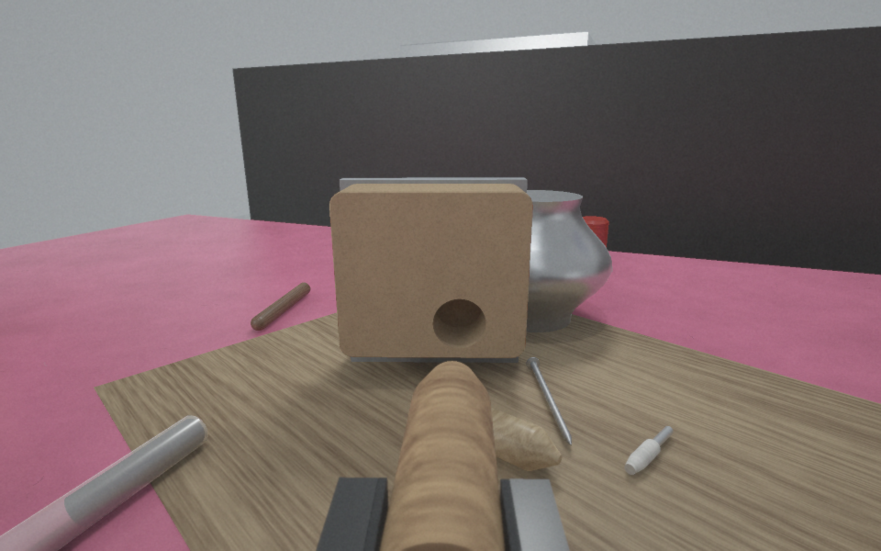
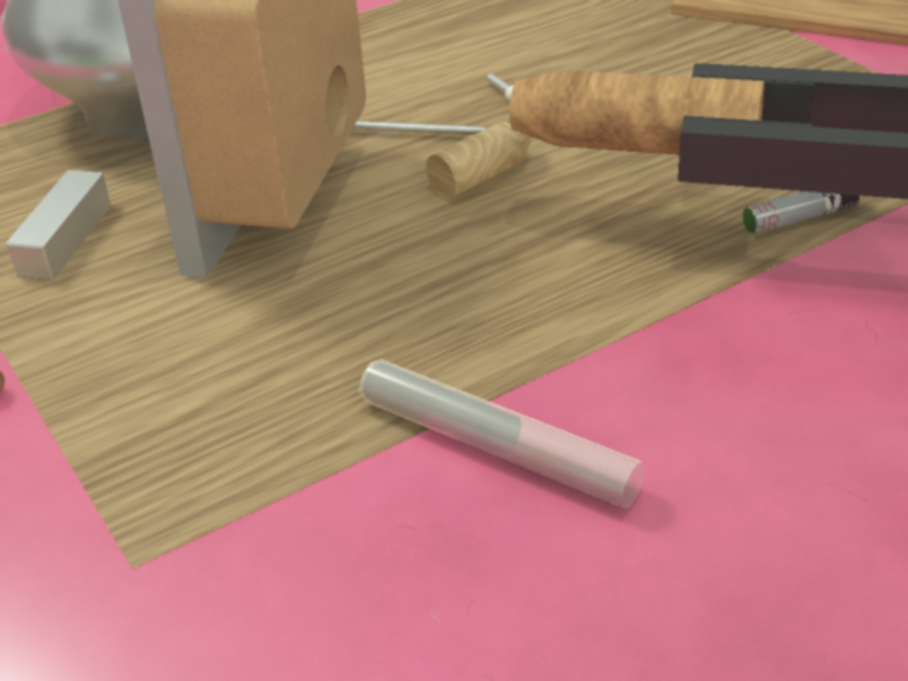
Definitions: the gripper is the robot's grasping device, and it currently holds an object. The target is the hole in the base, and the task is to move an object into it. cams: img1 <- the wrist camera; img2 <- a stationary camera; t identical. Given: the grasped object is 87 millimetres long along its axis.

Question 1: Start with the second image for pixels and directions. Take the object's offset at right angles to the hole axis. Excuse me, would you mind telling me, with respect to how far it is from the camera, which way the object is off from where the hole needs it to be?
Too near the camera
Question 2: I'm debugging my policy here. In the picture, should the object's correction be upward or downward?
Downward
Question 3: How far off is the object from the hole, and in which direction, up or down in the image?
3 mm up
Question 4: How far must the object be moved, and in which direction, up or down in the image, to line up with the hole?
3 mm down
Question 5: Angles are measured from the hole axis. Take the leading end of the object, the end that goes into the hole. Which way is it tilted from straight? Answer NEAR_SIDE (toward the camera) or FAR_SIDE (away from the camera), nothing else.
FAR_SIDE
